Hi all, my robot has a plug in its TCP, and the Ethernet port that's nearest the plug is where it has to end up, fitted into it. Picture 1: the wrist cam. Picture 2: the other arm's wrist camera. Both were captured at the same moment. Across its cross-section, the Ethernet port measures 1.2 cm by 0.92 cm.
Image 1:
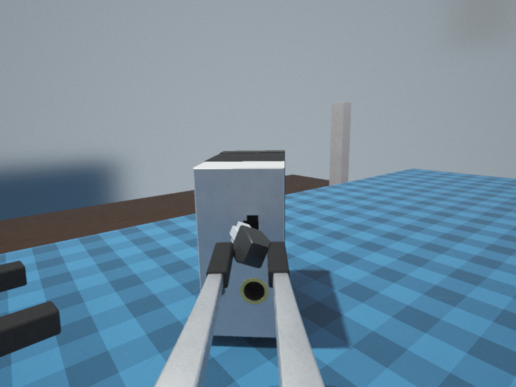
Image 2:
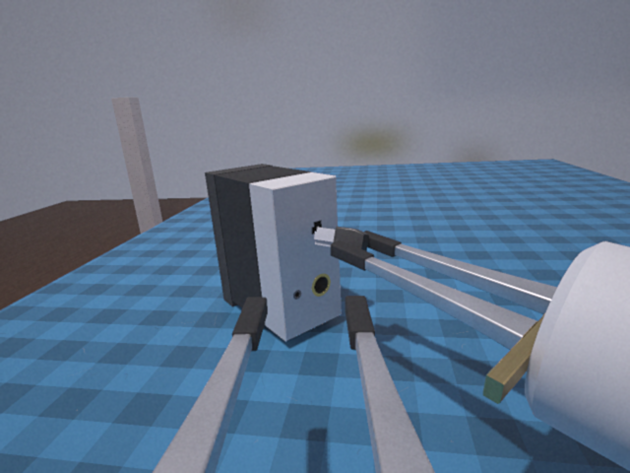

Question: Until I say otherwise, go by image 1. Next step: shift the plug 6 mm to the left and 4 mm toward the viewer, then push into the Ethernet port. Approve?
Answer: No. That move goes the wrong way. Tilt the plug's rear end 20 degrees to the left and 7 degrees away from the viewer, pivoting on its tip. Roll it 24 degrees anticlockwise, as seen from its rear end. Move the plug 6 mm to the right and 4 mm toward the viewer. Then slide it straight in.
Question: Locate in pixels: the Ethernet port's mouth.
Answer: (252, 224)
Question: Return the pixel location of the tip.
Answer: (239, 232)
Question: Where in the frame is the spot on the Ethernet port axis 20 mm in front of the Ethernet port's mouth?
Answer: (249, 236)
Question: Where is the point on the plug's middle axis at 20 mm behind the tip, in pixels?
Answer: (248, 244)
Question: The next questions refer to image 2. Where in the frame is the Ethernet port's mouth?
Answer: (318, 229)
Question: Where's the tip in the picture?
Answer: (318, 236)
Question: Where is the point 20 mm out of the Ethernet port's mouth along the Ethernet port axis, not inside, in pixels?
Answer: (336, 235)
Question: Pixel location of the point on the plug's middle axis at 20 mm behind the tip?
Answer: (344, 240)
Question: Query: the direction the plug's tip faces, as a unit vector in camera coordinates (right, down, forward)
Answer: [-0.85, -0.12, 0.51]
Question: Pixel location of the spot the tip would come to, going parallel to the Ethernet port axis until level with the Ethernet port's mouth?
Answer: (310, 233)
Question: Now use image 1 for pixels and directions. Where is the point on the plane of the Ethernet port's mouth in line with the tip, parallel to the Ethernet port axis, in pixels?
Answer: (241, 227)
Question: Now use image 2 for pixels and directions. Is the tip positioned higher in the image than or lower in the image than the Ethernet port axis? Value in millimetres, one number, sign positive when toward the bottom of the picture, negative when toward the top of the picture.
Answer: 5
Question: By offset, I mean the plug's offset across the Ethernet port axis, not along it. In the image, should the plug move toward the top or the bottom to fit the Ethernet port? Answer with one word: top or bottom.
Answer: top
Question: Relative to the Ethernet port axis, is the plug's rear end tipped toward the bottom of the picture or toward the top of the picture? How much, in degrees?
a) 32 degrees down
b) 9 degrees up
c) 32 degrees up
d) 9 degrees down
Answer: b
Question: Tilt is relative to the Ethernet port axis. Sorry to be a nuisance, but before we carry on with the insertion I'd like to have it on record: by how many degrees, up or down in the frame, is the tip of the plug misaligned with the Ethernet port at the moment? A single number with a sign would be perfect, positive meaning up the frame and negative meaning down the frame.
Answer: -9°
